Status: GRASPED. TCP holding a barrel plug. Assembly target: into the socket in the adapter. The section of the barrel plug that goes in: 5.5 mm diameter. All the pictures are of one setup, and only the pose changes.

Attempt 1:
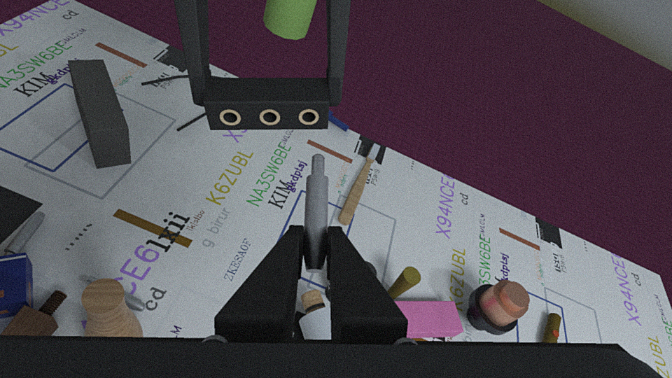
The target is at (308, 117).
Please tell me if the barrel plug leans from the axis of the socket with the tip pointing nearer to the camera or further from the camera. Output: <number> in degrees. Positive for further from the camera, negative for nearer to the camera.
-13
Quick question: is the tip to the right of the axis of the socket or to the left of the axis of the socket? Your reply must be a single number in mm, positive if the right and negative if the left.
3.3
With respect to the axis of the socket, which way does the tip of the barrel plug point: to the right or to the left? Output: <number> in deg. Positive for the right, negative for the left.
5
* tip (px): (318, 156)
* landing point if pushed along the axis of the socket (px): (316, 118)
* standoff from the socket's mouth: 23.9 mm

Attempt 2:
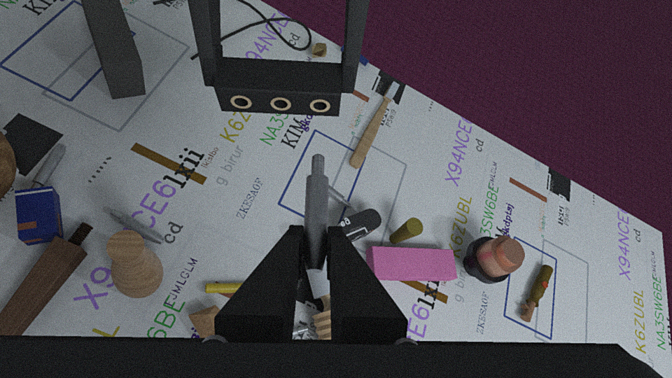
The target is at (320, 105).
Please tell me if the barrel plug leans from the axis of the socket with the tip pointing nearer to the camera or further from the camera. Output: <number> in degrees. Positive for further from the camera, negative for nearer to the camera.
0
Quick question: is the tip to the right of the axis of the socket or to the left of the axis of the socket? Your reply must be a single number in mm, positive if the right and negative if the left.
0.0
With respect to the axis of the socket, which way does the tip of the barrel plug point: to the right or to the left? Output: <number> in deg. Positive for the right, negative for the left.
0
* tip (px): (318, 156)
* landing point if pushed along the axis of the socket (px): (320, 105)
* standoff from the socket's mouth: 26.5 mm

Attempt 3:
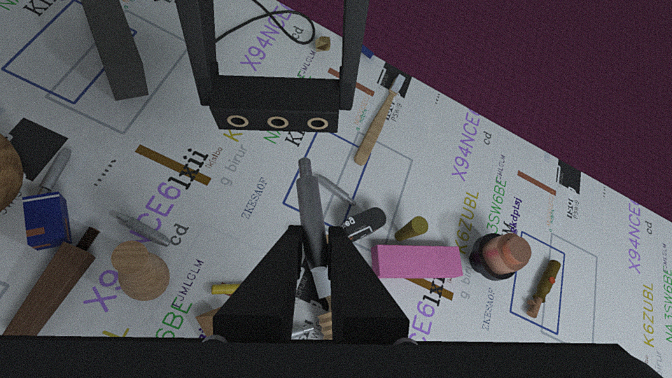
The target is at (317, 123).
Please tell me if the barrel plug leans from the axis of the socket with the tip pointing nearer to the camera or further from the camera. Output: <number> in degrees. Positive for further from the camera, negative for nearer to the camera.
7
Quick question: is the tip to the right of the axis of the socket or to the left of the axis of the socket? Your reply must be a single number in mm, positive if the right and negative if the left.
-5.4
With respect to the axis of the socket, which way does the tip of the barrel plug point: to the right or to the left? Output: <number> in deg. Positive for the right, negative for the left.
-9
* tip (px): (304, 159)
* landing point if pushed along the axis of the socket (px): (305, 124)
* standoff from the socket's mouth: 17.8 mm

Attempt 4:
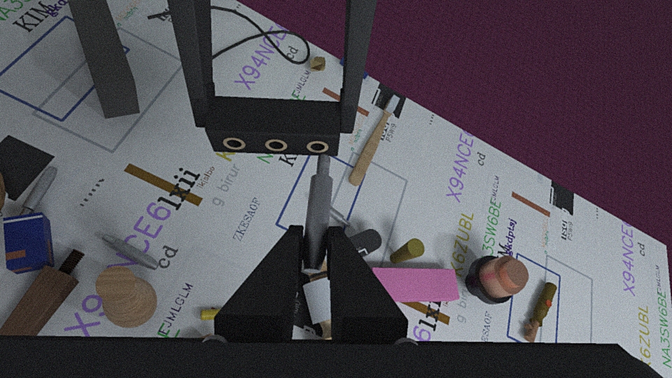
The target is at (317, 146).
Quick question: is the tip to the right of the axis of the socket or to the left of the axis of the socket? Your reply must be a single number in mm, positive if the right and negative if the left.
3.0
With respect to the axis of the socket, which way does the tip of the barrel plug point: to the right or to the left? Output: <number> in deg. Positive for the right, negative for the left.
4
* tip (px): (324, 156)
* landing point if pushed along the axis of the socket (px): (324, 147)
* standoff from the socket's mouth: 4.6 mm

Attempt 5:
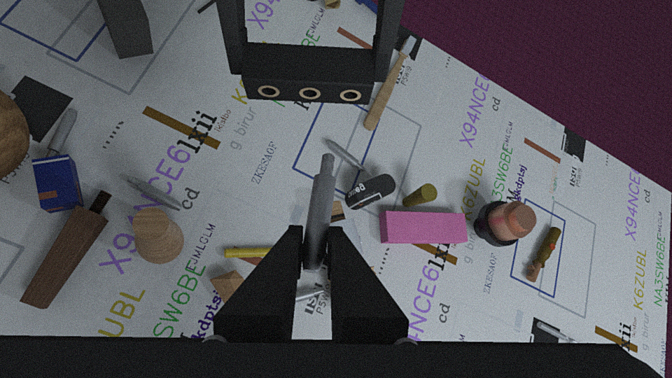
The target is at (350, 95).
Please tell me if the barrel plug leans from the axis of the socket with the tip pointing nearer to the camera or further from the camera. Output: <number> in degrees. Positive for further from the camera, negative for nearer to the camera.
6
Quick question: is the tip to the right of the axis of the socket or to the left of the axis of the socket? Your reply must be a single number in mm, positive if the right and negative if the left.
-8.9
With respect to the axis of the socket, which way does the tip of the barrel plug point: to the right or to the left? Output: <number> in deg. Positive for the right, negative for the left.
6
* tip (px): (328, 155)
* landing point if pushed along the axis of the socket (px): (330, 97)
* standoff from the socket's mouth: 27.5 mm

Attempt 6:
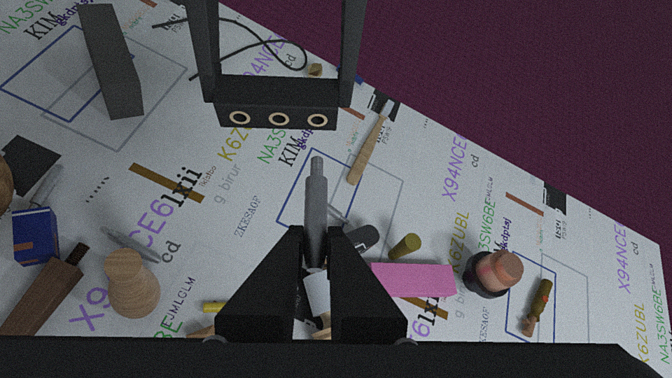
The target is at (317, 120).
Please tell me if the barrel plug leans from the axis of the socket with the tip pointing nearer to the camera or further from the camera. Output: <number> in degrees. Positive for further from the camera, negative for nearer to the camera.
0
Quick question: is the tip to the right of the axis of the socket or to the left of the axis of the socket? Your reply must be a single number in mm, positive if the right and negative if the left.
0.0
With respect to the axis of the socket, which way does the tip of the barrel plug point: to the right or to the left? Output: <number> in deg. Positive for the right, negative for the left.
0
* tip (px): (316, 158)
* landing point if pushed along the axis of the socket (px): (317, 117)
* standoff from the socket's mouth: 22.5 mm

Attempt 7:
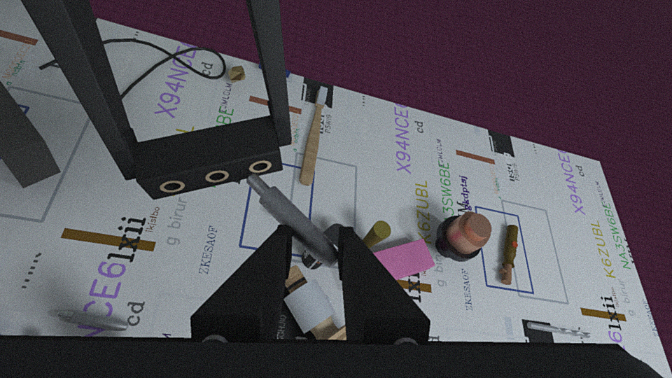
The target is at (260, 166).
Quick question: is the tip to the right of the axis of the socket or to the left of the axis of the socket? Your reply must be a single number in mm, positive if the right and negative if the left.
-5.0
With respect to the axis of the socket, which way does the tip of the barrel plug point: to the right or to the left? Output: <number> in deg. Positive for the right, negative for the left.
-29
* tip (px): (250, 177)
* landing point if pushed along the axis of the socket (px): (248, 169)
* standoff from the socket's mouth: 3.5 mm

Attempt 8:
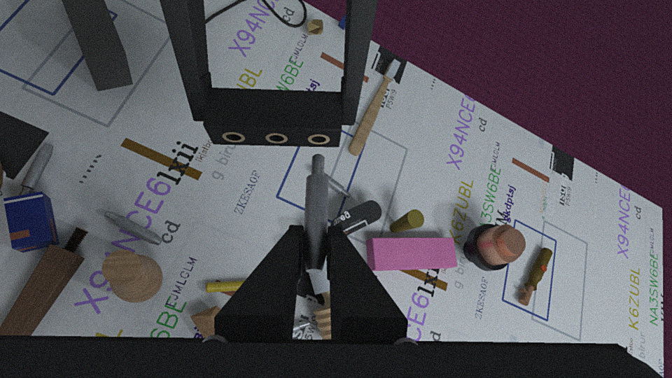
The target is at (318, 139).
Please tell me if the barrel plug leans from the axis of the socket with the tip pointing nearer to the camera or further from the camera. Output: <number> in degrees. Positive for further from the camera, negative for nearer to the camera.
6
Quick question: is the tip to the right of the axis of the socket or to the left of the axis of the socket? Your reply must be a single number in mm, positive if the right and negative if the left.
-0.2
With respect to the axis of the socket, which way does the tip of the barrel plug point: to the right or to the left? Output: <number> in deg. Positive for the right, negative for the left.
1
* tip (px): (318, 156)
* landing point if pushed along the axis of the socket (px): (318, 143)
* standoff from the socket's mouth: 6.1 mm
